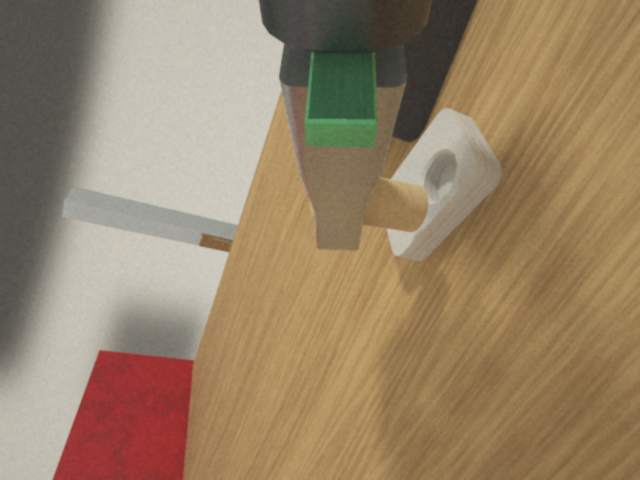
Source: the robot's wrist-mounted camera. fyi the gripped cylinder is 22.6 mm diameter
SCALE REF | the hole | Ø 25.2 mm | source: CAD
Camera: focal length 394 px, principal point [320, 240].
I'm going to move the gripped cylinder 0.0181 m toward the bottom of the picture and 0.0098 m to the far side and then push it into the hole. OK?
Not yet. That move goes the wrong way. Swing the gripped cylinder's tail end 5° toward the top of the picture, pivoting on its tip. Move the gripped cylinder 0.0181 m toward the top of the picture and 0.0098 m to the far side. Then guide it straight in.
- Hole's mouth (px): [437, 176]
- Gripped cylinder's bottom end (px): [413, 208]
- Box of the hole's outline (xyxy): [421, 151, 454, 200]
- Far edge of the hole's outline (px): [423, 173]
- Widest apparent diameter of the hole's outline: 52 px
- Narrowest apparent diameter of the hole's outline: 28 px
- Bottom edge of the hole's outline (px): [428, 200]
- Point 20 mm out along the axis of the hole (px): [403, 165]
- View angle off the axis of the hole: 56°
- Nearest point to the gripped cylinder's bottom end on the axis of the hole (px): [416, 169]
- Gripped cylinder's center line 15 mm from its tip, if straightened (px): [386, 200]
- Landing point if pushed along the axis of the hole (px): [435, 215]
